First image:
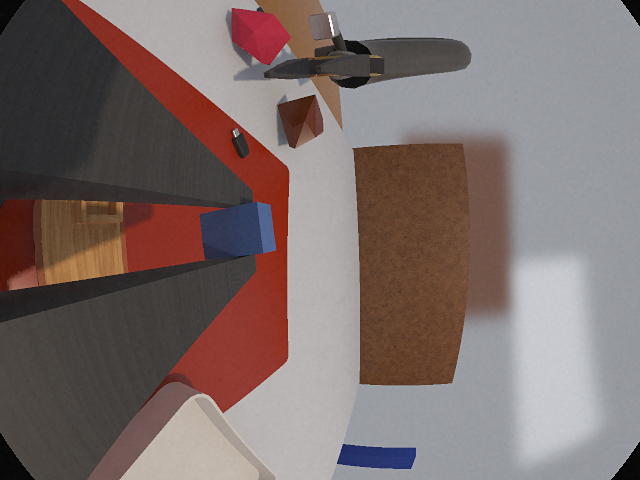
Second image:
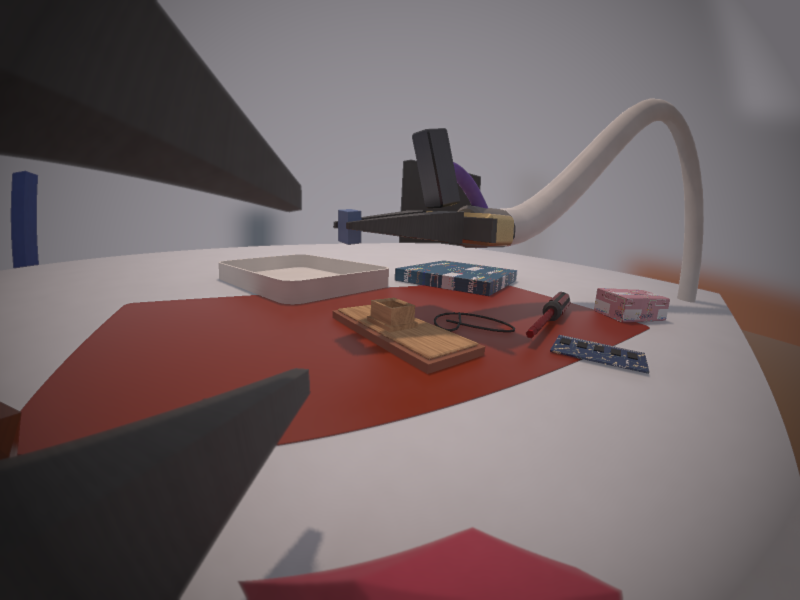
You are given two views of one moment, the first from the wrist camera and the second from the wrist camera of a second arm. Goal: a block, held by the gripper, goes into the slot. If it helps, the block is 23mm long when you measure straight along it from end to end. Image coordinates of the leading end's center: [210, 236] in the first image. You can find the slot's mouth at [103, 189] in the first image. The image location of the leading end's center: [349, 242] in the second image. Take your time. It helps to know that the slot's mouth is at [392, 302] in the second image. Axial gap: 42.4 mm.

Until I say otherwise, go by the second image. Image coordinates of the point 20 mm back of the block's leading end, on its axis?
[349, 214]
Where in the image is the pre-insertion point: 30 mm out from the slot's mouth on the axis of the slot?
[394, 261]
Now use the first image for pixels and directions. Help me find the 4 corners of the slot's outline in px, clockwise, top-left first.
[90, 162], [119, 167], [117, 214], [87, 214]
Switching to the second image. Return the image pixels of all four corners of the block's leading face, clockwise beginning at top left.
[338, 241], [350, 239], [361, 243], [348, 245]
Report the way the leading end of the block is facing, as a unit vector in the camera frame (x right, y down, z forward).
[-0.03, 0.94, 0.35]
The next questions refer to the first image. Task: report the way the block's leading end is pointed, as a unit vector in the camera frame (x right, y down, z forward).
[-0.98, 0.13, 0.18]
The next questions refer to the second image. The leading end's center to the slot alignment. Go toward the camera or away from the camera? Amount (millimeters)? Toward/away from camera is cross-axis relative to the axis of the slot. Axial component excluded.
toward, 4.5 mm
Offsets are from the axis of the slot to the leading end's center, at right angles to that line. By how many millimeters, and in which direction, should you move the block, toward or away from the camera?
4.5 mm toward the camera
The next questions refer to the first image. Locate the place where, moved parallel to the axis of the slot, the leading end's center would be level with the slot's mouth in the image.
[149, 238]
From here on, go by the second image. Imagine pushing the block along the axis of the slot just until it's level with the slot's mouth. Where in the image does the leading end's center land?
[348, 299]
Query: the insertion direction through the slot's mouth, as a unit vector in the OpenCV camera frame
[-0.05, 0.98, 0.22]
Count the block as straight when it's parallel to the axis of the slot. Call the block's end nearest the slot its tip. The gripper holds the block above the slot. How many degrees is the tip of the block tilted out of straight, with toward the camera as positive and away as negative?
-8°
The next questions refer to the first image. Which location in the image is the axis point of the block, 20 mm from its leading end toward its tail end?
[258, 228]
